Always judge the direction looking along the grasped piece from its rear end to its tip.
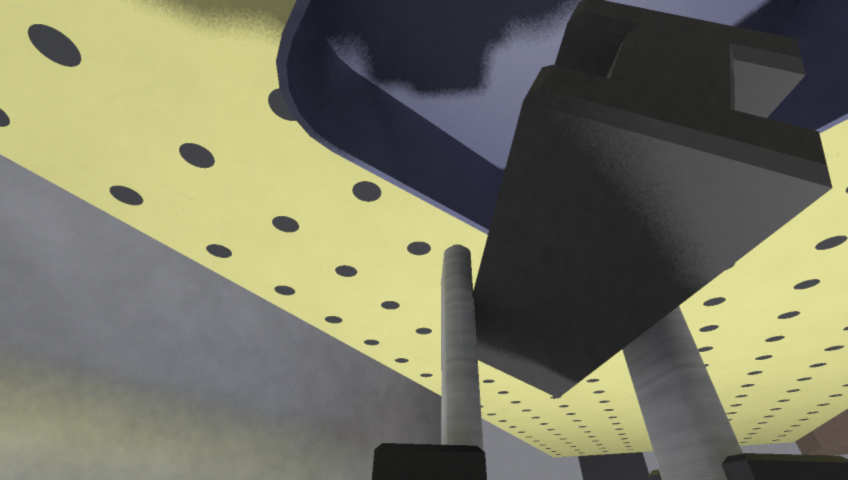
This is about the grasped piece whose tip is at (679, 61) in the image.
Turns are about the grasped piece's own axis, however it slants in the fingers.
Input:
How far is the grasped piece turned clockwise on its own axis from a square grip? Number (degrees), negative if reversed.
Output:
-25
